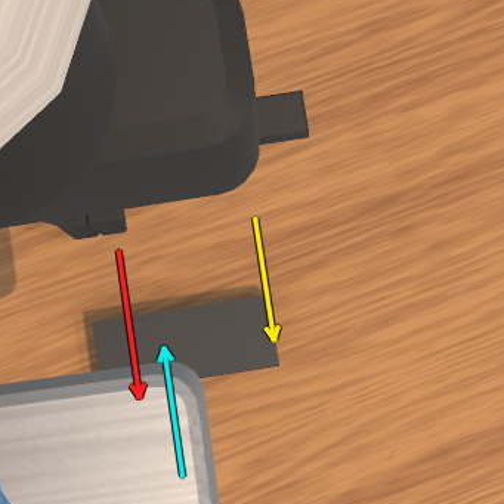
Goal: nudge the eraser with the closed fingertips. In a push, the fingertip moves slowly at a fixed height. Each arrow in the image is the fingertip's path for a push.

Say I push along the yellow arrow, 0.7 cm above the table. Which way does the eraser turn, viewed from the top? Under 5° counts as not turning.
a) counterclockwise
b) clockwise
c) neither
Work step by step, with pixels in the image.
The push goes from (255, 218) to (274, 339).
In the image, it goes mostly down.
The center of mass is at (186, 344).
The push's line passes right of the center of mass.
Pushing down, right of the center of mass, turns it clockwise.
Answer: b
